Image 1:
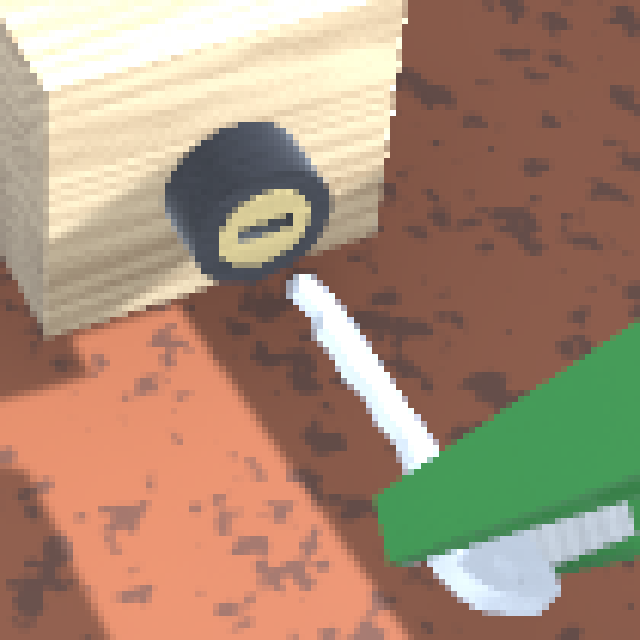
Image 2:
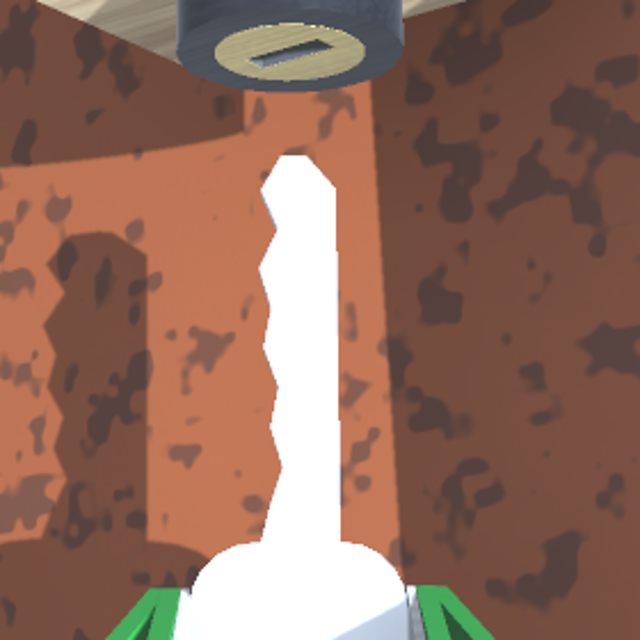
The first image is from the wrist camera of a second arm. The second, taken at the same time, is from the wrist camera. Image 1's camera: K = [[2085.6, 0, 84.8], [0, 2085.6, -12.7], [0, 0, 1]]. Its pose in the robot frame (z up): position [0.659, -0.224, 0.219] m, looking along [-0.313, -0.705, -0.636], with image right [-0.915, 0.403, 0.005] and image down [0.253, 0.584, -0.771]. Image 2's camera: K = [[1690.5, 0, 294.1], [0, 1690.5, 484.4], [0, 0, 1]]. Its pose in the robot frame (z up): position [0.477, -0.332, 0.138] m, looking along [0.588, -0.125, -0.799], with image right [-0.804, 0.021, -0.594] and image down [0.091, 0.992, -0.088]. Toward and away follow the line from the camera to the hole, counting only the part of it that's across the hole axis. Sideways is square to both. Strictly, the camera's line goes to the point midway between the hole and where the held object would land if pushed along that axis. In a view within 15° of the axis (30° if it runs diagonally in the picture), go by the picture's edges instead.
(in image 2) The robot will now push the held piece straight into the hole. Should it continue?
Not yet. Twist the held piece 36 deg counterclockwise, as seen from its rear end. Then slide it straight in.
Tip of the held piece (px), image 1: x=298, y=279
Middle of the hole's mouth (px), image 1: x=264, y=228
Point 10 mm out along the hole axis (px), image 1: x=300, y=281
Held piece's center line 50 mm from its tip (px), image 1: x=509, y=591
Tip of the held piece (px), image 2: x=293, y=159
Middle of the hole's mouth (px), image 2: x=289, y=53
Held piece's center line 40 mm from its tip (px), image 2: x=298, y=618
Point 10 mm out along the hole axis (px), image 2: x=290, y=163
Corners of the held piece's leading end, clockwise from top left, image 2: x=280, y=155, x=306, y=155, x=305, y=162, x=281, y=162
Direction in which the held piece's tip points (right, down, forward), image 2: [-0.01, -0.99, 0.12]
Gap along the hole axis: 9.5 mm
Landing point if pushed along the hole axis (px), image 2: x=292, y=54
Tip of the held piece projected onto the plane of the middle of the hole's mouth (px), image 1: x=264, y=229
